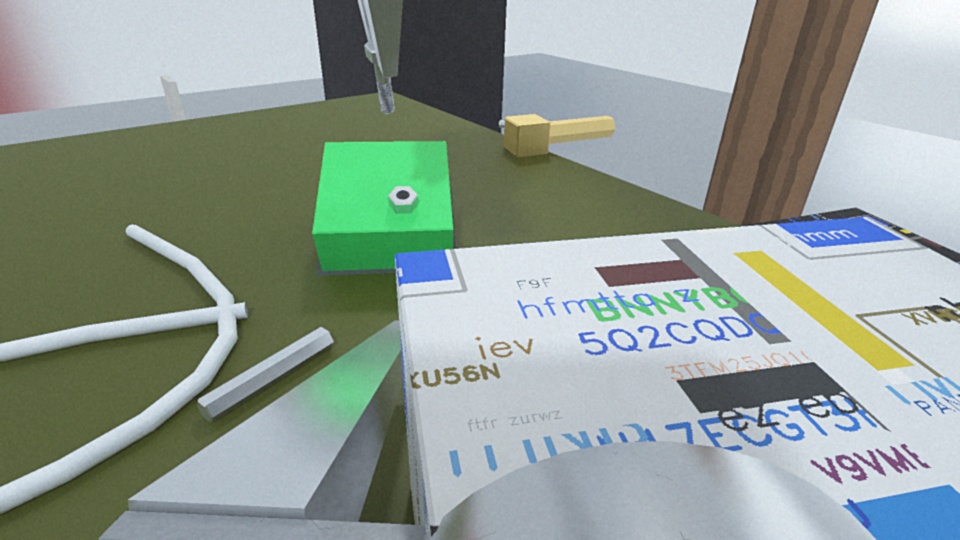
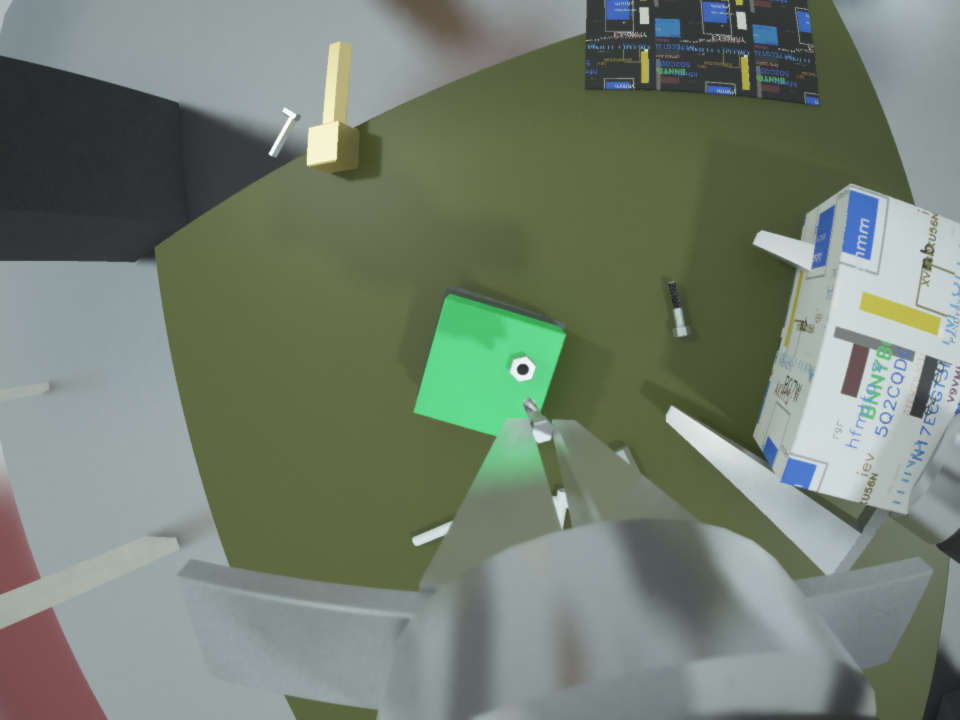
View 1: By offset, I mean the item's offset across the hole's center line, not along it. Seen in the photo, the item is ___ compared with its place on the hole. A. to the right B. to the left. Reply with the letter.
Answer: B
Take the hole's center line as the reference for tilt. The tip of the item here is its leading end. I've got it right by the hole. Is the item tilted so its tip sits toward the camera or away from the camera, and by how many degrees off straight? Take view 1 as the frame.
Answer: Tip away from the camera, 7°
